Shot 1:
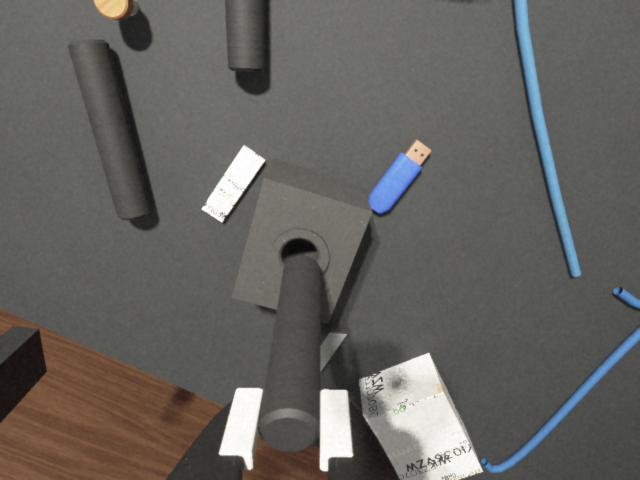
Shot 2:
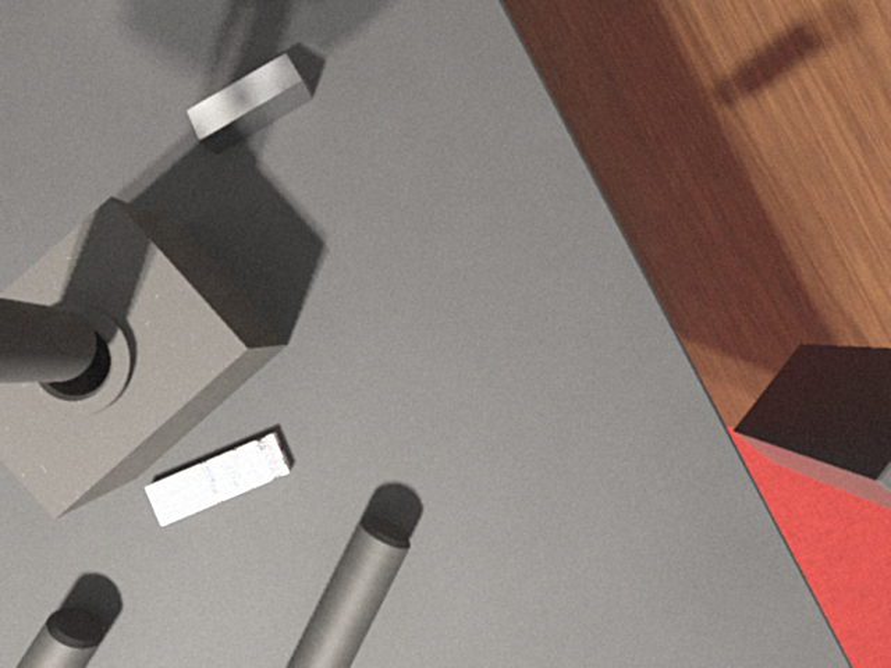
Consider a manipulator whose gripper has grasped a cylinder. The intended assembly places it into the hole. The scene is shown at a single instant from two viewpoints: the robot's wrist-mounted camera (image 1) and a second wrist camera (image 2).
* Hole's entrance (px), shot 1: [299, 257]
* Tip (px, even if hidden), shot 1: [302, 269]
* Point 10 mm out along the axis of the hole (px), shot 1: [298, 264]
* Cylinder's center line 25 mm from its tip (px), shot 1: [300, 294]
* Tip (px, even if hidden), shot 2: [62, 344]
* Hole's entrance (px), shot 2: [72, 360]
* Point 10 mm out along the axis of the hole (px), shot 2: [52, 362]
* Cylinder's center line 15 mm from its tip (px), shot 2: [30, 342]
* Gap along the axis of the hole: 6.7 mm
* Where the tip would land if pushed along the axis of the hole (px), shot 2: [75, 344]
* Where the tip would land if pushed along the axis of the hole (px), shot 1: [302, 264]
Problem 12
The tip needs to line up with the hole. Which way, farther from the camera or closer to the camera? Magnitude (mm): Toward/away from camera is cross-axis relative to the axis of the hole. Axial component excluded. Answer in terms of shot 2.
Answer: 1.3 mm farther
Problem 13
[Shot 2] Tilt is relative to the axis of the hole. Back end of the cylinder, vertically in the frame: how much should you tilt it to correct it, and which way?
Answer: 4°, down
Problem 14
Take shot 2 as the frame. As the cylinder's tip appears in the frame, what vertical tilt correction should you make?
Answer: Tip tilted up
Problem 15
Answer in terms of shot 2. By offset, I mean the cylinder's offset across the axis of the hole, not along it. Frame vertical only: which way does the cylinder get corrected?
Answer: Toward the bottom
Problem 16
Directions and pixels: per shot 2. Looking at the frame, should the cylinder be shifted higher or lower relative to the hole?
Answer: Lower
